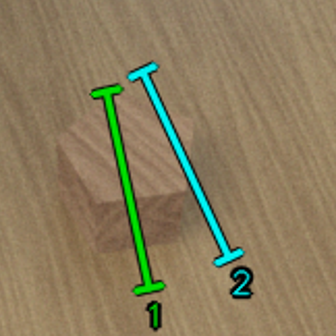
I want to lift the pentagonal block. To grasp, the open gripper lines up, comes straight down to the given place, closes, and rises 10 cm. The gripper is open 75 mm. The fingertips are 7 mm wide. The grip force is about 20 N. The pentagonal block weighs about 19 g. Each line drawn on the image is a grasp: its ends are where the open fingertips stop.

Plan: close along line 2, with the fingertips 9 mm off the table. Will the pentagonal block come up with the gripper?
No
